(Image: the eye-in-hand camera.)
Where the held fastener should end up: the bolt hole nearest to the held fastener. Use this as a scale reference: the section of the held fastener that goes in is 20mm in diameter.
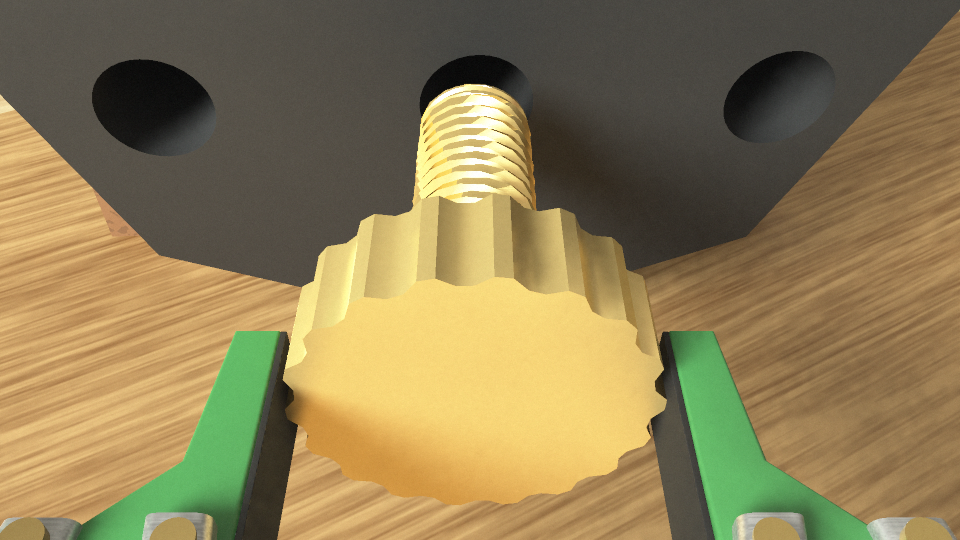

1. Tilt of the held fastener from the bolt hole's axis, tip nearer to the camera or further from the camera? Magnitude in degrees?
Further, 3 degrees

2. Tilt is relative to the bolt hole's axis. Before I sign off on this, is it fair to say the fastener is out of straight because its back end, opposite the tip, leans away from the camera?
No

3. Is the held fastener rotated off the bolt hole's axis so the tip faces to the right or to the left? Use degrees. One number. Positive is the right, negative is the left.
4

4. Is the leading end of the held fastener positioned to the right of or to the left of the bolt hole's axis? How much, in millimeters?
Left, 0.9 mm

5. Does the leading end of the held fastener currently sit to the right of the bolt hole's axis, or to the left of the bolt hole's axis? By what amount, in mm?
Left, 0.9 mm

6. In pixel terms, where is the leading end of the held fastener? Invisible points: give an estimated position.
(474, 128)

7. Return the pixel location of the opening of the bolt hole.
(476, 104)

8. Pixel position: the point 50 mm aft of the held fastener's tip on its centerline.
(474, 344)

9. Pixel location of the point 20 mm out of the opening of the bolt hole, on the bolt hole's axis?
(486, 175)

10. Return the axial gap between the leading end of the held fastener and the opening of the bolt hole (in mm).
7.1 mm

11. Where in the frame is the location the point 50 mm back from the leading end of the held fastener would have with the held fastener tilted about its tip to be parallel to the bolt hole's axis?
(503, 352)

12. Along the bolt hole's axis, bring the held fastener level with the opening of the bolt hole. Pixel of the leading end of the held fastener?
(471, 104)
